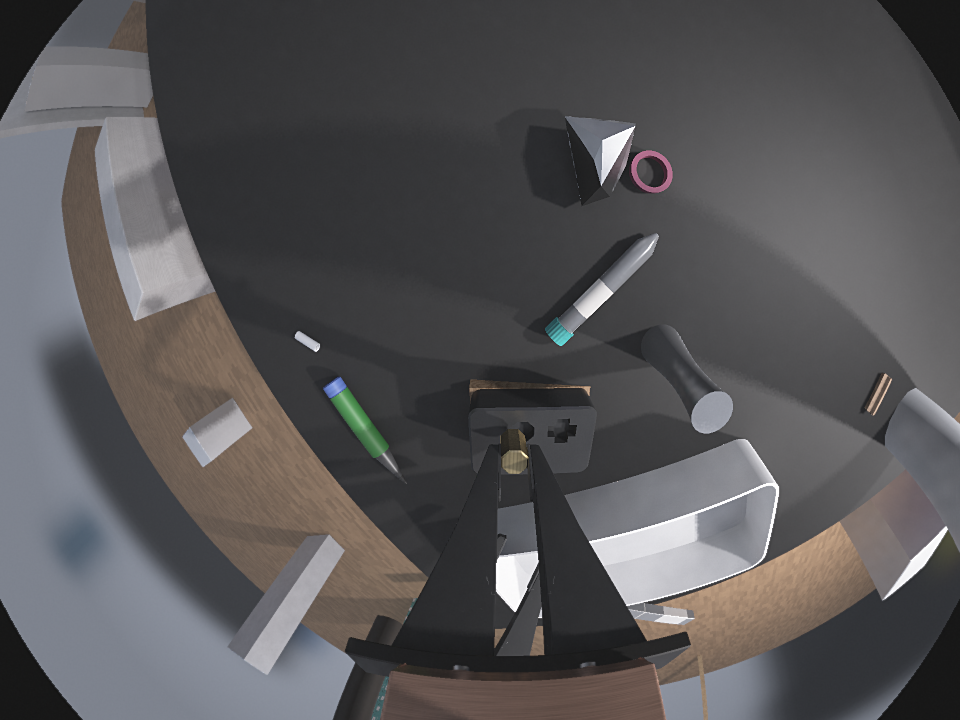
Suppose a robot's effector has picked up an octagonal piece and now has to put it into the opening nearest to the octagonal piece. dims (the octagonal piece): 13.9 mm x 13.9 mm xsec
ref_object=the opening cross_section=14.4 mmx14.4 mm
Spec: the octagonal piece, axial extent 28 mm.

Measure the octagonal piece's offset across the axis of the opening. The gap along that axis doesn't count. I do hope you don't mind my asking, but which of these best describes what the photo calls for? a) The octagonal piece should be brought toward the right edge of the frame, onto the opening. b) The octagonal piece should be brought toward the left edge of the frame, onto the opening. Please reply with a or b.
a
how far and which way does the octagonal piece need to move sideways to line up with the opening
6.0 mm right
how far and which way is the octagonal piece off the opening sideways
6.0 mm left
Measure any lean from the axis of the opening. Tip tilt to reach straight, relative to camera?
10° toward the camera.
